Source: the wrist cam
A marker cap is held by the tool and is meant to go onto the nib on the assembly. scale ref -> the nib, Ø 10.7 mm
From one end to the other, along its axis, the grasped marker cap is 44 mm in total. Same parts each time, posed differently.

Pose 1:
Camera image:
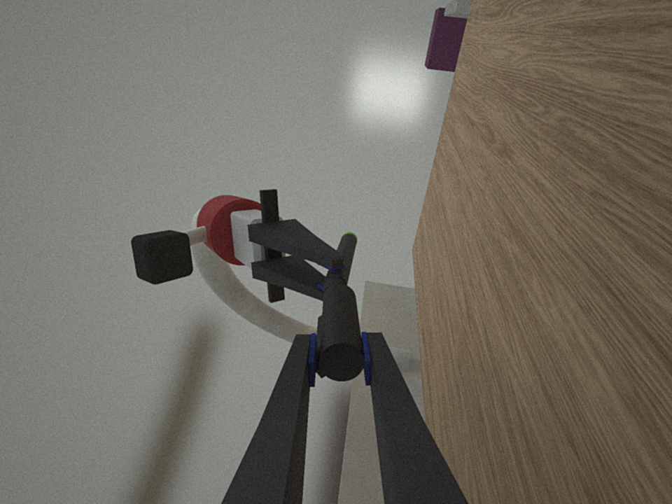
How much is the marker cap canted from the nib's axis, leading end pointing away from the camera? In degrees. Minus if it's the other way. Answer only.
-1

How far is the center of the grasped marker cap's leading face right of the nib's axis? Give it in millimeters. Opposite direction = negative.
+4

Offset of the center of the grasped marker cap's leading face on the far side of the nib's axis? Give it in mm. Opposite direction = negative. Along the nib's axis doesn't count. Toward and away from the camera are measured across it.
-8

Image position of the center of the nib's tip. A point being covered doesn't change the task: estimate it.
(329, 302)

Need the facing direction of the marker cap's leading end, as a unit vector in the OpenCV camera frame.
[-0.01, -0.32, 0.95]

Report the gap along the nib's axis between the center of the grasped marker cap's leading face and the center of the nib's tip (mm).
12 mm

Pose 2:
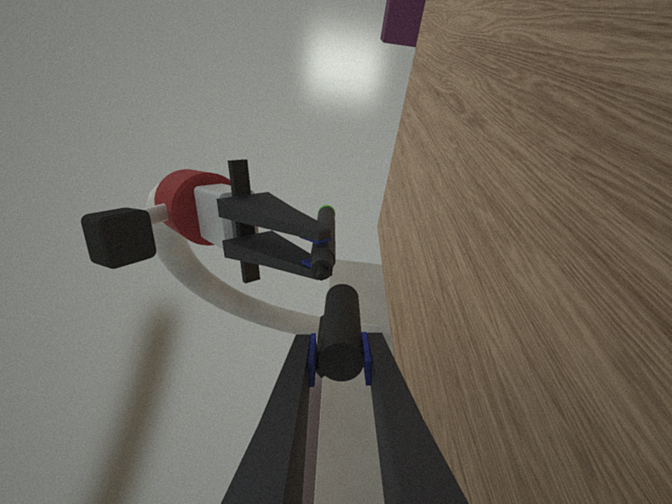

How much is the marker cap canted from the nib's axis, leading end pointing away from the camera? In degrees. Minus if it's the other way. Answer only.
0

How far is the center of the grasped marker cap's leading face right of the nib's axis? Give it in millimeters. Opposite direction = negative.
+9

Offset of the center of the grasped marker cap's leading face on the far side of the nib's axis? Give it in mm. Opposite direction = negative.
+8

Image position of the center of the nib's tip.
(321, 277)

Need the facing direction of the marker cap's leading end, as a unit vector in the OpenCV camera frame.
[0.02, -0.32, 0.95]

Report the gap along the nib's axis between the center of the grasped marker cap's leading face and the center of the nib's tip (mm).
3 mm

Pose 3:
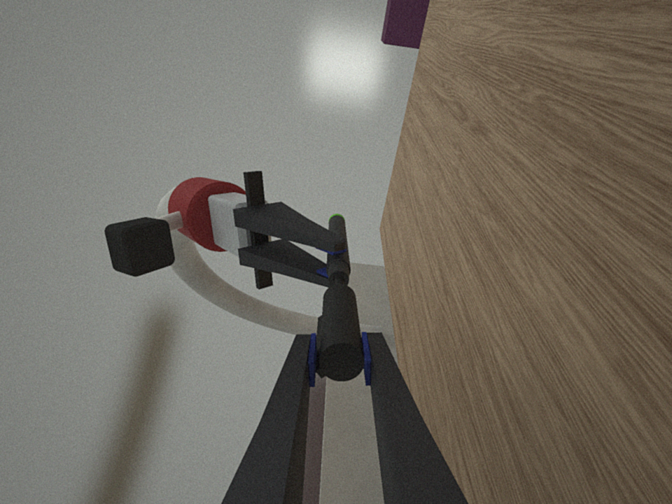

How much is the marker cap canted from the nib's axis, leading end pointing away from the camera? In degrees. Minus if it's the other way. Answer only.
0

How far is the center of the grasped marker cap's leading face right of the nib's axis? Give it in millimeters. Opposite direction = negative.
0

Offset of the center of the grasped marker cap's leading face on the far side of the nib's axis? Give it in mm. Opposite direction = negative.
0

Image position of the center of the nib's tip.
(339, 287)

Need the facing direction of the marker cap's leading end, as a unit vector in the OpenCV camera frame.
[-0.01, -0.32, 0.95]

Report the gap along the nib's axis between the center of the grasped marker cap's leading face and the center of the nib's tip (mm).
11 mm

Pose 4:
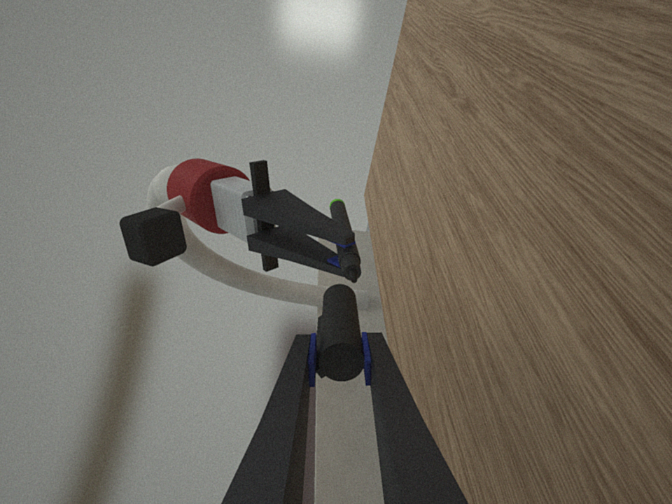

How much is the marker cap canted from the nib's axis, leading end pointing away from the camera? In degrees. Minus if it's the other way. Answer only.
+7

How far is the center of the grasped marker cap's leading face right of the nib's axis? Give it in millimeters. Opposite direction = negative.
-8

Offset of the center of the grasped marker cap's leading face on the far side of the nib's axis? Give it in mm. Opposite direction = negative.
-10

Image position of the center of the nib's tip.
(354, 280)

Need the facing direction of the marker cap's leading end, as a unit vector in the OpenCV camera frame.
[-0.01, -0.32, 0.95]

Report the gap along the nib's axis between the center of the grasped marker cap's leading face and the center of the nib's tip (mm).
31 mm

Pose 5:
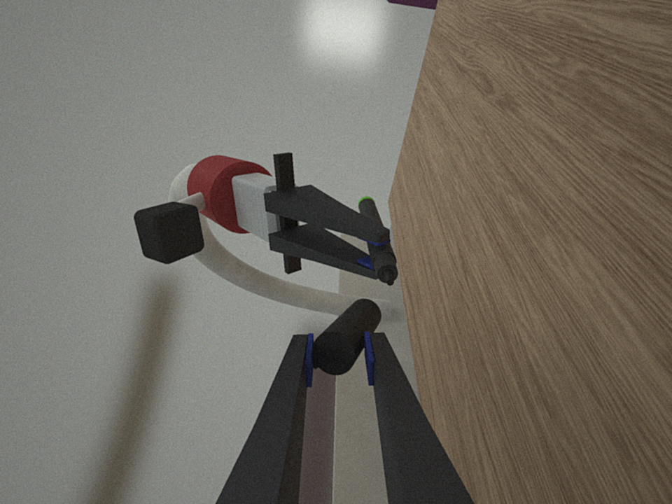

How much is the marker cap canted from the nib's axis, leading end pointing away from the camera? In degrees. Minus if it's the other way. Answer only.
+21

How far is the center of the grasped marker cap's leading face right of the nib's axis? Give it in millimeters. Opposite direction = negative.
-13

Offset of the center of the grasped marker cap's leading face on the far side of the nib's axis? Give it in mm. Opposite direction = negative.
+6

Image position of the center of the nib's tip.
(390, 282)

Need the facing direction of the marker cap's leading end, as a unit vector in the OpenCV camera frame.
[0.30, -0.11, 0.95]

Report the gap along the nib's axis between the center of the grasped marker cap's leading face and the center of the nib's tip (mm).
11 mm

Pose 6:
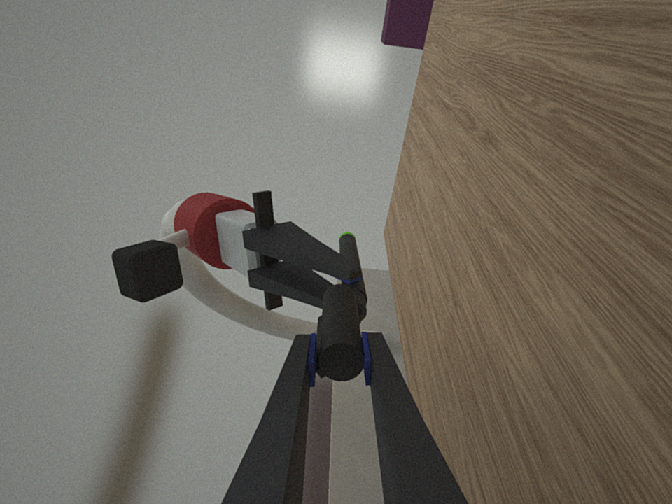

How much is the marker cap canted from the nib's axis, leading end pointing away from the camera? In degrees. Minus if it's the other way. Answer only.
0

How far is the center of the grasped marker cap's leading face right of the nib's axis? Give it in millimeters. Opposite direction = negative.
-7

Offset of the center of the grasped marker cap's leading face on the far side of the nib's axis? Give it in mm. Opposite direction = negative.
-12

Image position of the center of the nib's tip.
(357, 321)

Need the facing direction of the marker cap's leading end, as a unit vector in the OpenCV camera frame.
[-0.01, -0.32, 0.95]

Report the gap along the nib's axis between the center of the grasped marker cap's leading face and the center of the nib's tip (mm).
1 mm

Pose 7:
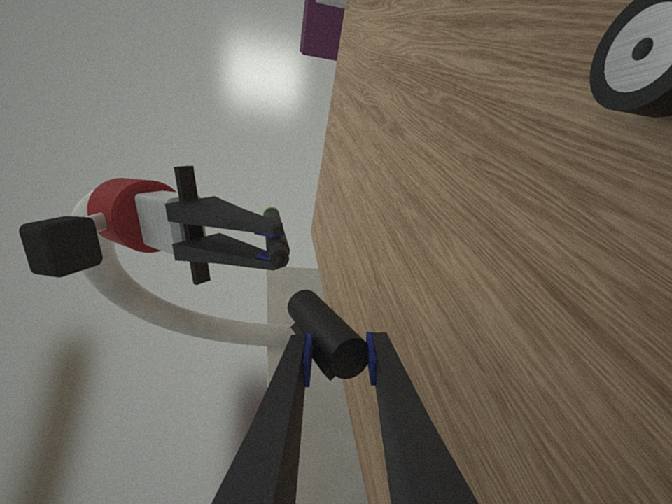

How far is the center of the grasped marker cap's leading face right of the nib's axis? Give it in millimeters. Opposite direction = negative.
+6

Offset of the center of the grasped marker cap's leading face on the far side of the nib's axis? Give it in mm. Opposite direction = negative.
+9

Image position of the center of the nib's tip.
(280, 264)

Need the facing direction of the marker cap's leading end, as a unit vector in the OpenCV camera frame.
[-0.41, -0.25, 0.88]

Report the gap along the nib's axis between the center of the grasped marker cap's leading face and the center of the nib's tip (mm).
30 mm

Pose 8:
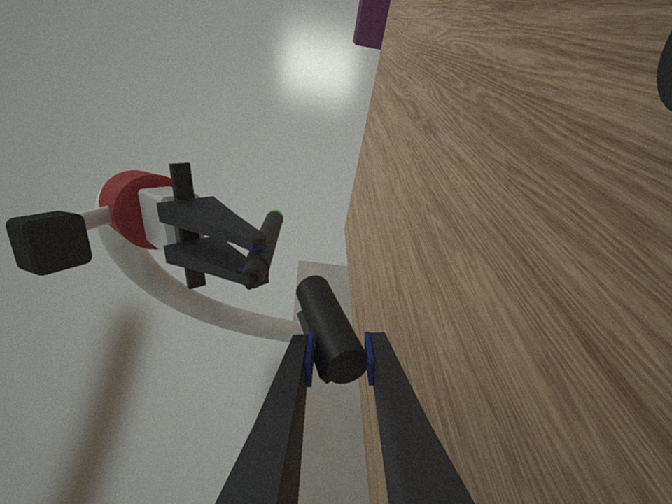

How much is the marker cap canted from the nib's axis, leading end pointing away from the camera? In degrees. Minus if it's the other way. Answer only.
-7

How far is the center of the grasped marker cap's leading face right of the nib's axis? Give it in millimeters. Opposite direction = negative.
+26

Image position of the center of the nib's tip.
(249, 286)

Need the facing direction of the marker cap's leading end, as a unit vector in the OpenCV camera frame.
[-0.30, -0.46, 0.84]

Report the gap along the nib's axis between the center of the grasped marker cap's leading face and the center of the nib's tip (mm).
4 mm
